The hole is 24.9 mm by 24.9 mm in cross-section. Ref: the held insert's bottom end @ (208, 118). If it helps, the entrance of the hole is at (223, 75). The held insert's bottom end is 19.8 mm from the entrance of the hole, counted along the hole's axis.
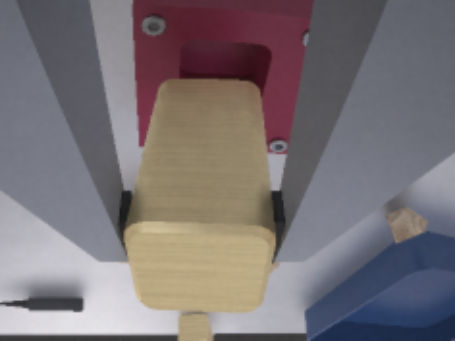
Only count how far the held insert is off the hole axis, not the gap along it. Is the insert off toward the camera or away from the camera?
toward the camera
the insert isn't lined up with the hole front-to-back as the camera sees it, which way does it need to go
back, away from the camera
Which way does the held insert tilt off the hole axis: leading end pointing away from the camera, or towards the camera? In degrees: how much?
Away, 12°
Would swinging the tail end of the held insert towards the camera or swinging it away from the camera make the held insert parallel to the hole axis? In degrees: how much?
Away, 12°
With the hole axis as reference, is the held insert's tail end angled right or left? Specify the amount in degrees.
Left, 2°
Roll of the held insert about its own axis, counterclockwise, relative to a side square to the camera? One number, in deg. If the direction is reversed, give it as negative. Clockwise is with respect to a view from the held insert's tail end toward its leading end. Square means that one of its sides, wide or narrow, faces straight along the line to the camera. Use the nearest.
2
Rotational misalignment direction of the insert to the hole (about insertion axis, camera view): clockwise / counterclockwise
counterclockwise
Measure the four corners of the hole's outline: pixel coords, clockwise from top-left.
(181, 38), (275, 46), (259, 109), (177, 104)
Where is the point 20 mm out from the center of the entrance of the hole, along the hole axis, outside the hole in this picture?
(226, 123)
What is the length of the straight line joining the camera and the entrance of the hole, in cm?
12.8 cm
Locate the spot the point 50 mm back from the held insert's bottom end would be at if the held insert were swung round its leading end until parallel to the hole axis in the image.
(213, 302)
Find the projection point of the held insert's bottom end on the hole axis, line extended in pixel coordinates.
(226, 122)
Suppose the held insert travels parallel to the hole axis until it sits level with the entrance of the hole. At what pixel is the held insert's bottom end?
(207, 72)
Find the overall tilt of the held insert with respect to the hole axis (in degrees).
13°
